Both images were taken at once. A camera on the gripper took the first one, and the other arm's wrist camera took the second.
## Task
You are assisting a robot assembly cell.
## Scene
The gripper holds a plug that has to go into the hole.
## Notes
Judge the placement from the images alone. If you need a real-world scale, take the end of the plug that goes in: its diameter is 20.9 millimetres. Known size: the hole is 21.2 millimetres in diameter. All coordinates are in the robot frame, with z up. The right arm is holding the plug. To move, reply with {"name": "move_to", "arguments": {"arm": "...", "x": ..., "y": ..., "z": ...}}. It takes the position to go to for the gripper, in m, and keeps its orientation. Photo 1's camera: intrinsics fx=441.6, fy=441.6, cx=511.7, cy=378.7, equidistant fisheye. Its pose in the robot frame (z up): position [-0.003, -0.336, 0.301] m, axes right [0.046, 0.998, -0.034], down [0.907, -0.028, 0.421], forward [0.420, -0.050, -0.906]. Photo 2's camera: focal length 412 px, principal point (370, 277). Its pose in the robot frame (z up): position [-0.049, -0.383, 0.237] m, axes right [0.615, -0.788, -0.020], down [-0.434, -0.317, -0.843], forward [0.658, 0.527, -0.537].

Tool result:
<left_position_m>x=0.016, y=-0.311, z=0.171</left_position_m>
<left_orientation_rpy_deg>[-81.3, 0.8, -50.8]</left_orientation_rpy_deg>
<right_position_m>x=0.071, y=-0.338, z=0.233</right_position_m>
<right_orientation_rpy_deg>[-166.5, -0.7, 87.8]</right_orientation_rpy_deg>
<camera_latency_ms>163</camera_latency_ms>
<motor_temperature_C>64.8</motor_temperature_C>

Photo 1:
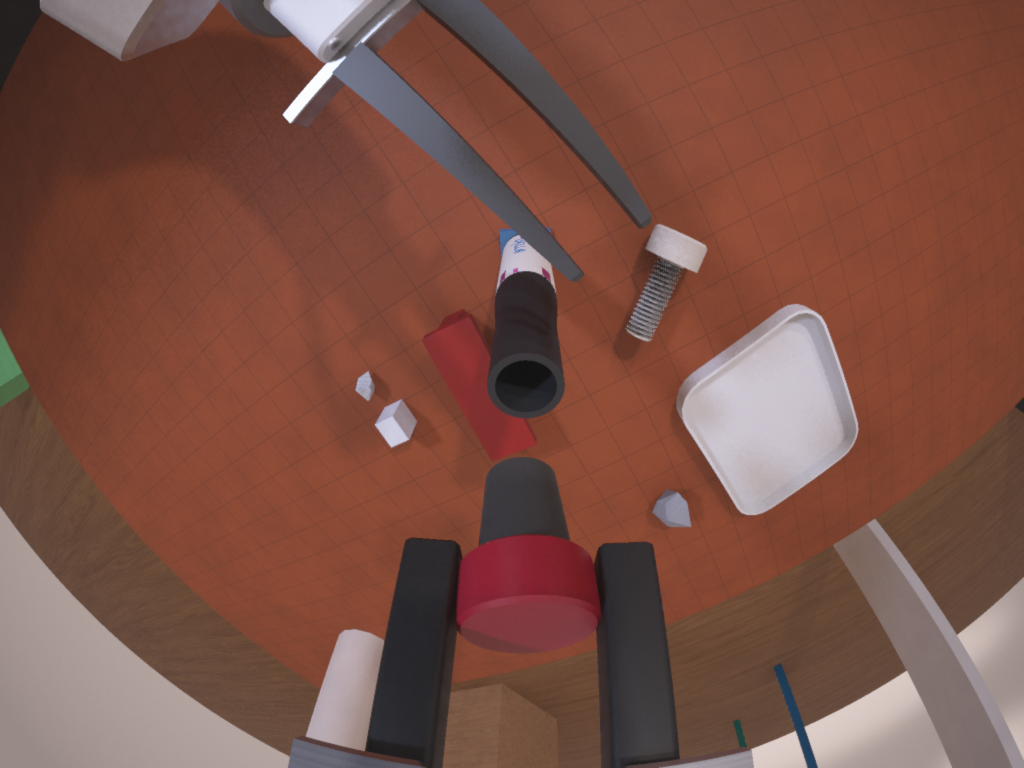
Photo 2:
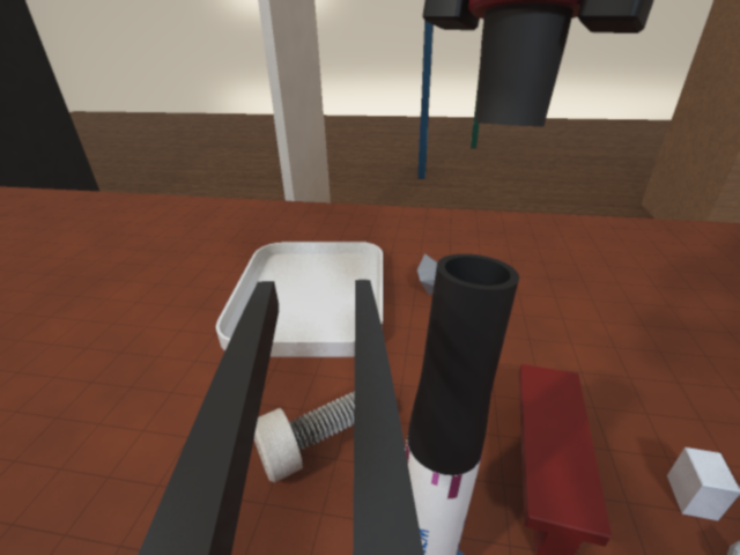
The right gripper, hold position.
{"name": "move_to", "arguments": {"arm": "right", "x": 0.071, "y": -0.338, "z": 0.233}}

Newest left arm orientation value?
[-81.3, 0.8, -50.8]
